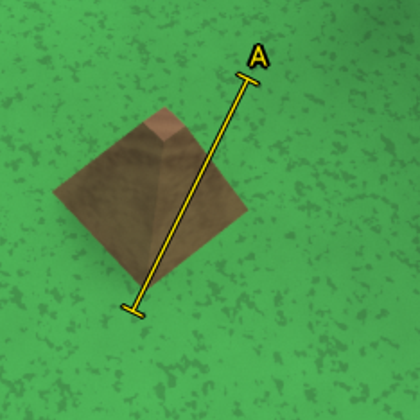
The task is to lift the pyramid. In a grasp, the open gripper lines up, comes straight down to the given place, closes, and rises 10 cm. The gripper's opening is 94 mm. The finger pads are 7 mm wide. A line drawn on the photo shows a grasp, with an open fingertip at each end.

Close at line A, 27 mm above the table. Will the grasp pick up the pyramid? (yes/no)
no
